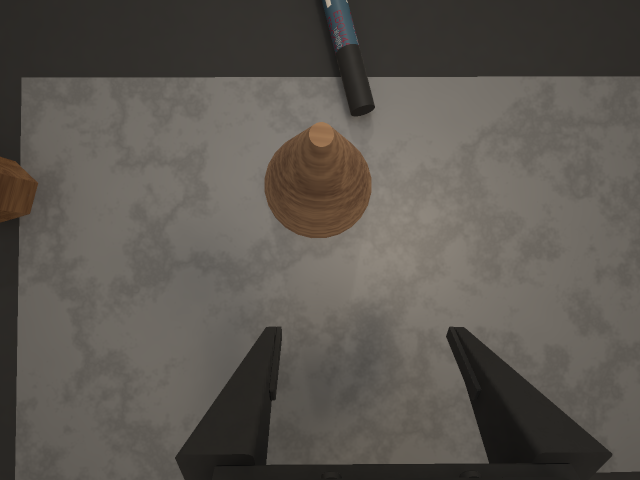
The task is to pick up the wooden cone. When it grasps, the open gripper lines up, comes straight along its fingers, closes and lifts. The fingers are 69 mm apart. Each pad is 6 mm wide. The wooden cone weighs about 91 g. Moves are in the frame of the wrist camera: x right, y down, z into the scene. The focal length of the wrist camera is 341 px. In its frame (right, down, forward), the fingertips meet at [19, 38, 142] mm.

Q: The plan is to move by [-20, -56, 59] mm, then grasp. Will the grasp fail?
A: Yes
